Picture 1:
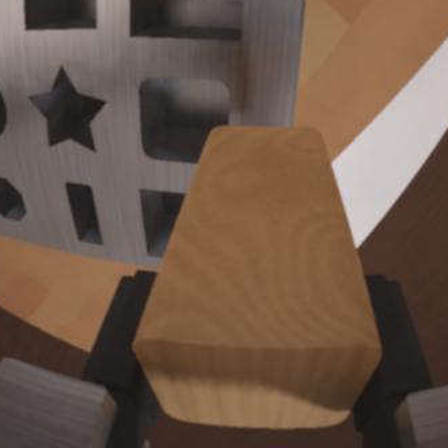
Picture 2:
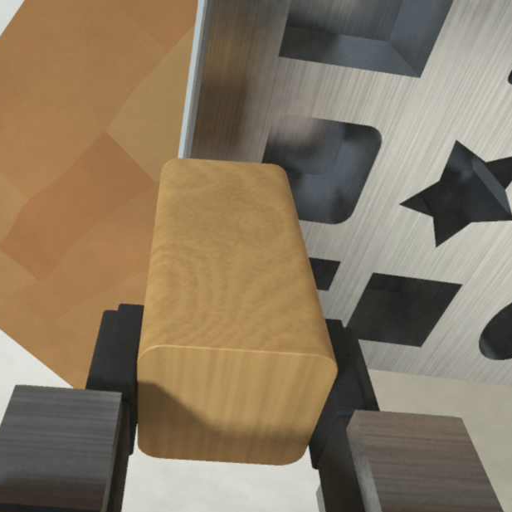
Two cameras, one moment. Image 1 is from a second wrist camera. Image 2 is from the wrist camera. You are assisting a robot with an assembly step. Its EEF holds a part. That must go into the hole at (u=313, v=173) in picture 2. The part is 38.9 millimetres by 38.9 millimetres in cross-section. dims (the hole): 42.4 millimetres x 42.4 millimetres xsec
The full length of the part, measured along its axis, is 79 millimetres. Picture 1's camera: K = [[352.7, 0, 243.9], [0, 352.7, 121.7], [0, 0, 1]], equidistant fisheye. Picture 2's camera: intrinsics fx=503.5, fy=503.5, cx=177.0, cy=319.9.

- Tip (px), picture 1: [265, 177]
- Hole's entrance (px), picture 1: [183, 122]
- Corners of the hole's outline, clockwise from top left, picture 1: [138, 76], [230, 81], [226, 166], [142, 158]
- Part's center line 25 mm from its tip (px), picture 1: [263, 221]
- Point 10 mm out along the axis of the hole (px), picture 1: [178, 131]
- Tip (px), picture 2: [219, 216]
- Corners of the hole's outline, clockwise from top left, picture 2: [274, 111], [388, 128], [347, 226], [248, 213]
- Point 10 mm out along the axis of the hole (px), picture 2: [317, 186]
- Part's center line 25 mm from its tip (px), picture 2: [221, 262]
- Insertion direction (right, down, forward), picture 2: [0.05, -0.69, 0.73]
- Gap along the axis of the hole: 41.9 mm
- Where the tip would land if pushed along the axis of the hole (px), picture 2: [218, 158]
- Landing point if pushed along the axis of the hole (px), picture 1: [265, 130]
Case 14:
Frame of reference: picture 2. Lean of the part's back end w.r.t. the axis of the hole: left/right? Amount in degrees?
1° right
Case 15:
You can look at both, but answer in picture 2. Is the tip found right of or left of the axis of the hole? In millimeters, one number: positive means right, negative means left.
-35.0
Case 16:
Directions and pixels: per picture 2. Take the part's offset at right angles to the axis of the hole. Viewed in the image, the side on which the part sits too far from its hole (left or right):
Left
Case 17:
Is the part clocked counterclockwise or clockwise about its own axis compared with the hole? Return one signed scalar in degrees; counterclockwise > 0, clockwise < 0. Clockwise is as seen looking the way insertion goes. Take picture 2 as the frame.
+4
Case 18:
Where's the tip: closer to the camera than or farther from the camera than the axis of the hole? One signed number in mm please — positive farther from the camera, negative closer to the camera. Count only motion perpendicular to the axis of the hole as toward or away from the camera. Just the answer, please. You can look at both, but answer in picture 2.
-15.1
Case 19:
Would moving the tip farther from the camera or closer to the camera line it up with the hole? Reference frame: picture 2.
Farther
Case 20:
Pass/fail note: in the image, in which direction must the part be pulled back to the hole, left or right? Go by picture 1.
Left
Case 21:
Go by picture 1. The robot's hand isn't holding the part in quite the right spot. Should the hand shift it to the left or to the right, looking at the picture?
It should shift it to the left.
